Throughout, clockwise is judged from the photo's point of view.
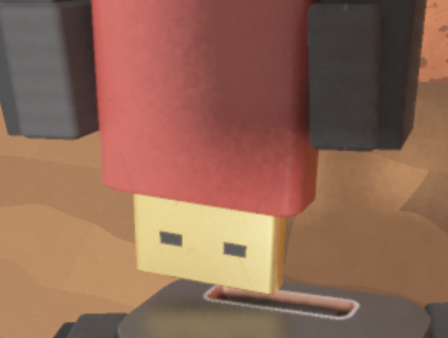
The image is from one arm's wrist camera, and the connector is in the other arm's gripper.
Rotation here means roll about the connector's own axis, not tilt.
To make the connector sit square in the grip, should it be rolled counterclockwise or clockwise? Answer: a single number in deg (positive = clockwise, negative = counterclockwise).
-3
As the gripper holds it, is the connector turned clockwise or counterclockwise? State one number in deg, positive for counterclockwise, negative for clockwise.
-3
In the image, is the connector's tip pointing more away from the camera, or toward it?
away
